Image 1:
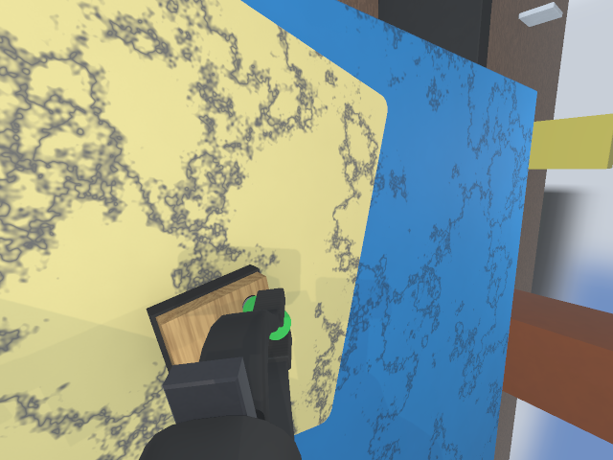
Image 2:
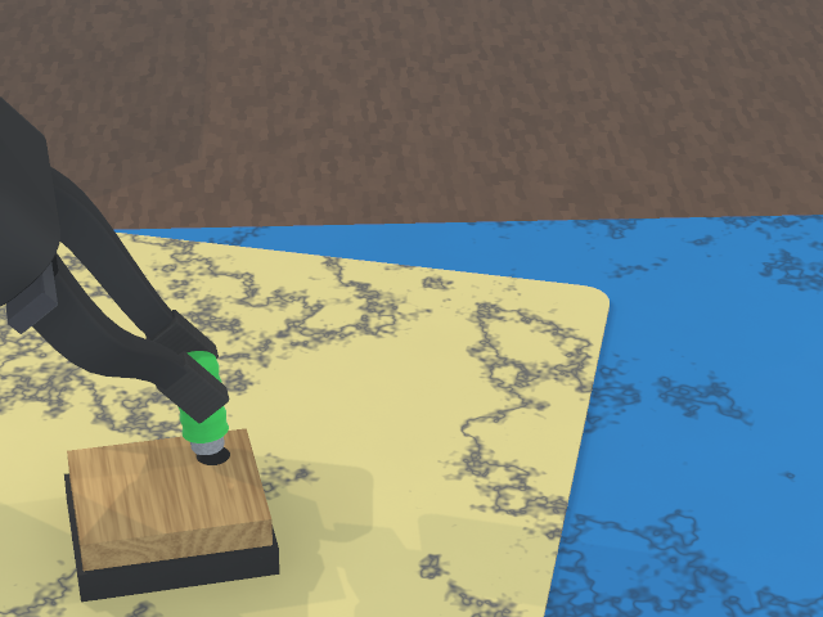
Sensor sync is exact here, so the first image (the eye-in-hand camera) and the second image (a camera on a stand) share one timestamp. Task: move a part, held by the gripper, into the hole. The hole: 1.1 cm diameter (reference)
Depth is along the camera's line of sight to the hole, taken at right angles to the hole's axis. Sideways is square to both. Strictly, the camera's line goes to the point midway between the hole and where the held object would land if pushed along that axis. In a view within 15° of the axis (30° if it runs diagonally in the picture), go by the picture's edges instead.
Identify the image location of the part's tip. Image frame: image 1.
(251,305)
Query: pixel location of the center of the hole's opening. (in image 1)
(251,304)
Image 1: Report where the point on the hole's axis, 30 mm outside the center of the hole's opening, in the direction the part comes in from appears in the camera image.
(281,324)
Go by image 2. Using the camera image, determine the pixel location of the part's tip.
(208,446)
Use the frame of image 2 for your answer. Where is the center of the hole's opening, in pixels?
(213,455)
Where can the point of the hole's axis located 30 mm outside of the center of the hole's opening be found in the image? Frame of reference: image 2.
(209,378)
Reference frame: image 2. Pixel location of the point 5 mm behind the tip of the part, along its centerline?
(205,433)
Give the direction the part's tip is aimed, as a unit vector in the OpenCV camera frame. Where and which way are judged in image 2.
[0.09, 0.87, 0.48]
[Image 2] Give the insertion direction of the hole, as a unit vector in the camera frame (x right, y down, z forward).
[-0.01, 0.84, 0.54]
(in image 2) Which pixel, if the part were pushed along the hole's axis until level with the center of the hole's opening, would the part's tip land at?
(208,454)
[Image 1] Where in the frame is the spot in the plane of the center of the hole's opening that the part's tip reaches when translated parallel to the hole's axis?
(248,304)
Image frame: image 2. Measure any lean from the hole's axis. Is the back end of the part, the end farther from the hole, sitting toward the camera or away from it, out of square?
Away from it
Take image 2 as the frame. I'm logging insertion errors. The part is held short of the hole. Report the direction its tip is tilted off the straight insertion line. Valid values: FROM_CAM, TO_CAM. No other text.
TO_CAM
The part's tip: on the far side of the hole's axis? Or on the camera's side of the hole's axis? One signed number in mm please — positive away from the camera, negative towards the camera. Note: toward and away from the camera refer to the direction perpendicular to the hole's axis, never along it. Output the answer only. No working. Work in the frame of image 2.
+0.8
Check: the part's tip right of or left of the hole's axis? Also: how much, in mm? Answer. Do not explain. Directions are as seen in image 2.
1.4 mm left
